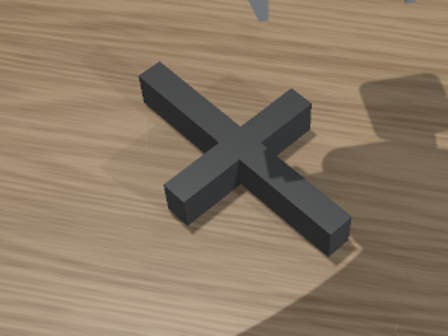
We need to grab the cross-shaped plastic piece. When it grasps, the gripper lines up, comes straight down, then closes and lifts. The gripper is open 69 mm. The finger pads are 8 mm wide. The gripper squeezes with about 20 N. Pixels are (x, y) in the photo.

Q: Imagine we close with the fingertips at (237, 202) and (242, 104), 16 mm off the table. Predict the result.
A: It's held firmly, and lifts cleanly.
